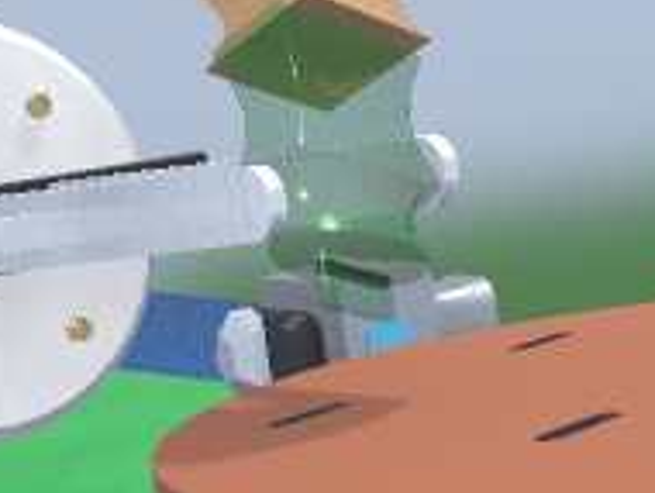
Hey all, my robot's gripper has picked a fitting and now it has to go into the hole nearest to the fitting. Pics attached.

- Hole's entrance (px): [309, 414]
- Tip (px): [359, 313]
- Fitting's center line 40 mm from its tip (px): [316, 47]
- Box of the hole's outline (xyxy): [267, 403, 349, 426]
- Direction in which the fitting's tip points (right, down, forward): [0.13, 0.93, -0.34]
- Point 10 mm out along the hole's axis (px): [298, 341]
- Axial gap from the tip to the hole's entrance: 13.5 mm
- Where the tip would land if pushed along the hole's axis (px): [373, 415]
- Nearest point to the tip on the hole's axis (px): [294, 316]

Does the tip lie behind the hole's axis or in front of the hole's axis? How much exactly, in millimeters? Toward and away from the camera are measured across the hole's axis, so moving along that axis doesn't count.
Can't tell exactly from this view: probably between 10.0 mm in front and 2.0 mm behind. I'd look again from closer, or from another side.

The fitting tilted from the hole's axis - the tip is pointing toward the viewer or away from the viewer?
Toward

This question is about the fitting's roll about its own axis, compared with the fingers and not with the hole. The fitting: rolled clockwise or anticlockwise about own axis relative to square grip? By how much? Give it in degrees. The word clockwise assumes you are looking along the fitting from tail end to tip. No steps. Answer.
Anticlockwise, 13 degrees
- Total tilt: 30 degrees
